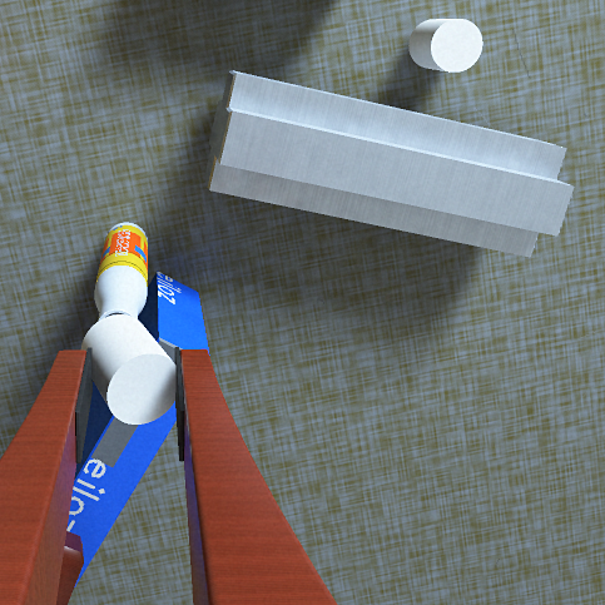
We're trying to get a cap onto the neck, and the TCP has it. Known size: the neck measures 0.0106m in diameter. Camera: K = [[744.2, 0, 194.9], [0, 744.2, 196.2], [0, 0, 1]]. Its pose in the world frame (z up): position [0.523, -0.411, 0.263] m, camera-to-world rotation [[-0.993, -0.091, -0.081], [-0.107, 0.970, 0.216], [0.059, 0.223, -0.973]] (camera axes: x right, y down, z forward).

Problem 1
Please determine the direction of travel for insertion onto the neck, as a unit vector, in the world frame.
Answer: [0.00, 0.00, -1.00]
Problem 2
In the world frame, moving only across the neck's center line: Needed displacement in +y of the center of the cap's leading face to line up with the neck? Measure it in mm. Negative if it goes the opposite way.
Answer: 1
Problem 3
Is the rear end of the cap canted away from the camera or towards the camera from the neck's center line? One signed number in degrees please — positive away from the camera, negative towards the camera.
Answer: 1
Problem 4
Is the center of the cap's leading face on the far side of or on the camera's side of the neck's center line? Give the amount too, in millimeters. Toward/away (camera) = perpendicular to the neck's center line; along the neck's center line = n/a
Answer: 1 mm to the camera's side
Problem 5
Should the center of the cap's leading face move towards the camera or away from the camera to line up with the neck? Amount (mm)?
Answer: 1 mm away
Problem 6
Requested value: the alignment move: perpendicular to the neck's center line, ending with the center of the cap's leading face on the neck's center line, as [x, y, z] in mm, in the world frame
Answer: [-0.1, 0.8, 0.0]
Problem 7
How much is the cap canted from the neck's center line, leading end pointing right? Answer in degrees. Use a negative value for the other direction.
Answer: -20
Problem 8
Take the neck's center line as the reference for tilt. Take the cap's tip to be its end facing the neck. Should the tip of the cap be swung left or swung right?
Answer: It should be swung right.
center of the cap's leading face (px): (114,346)
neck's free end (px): (117,328)
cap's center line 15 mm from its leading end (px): (134,375)
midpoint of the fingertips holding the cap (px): (133,369)
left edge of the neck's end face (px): (96,326)
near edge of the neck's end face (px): (119,309)
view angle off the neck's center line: 23°
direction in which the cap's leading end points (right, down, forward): [-0.40, -0.26, 0.88]
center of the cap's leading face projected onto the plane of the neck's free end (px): (117,325)
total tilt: 20°
